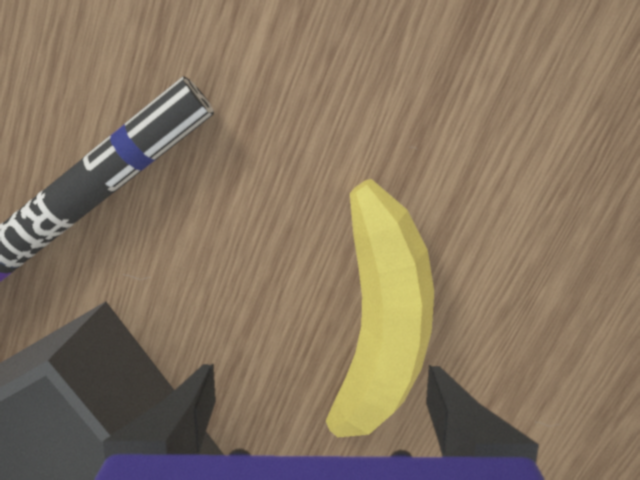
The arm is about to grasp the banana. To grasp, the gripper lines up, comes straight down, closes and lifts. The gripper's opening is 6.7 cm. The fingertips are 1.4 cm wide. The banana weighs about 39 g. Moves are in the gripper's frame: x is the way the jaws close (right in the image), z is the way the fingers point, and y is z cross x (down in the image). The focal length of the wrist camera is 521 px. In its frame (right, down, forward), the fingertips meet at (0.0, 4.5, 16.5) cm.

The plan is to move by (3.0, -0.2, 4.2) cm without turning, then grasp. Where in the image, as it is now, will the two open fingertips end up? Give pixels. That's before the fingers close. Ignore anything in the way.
(313, 319) and (484, 320)

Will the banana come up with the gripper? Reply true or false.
true
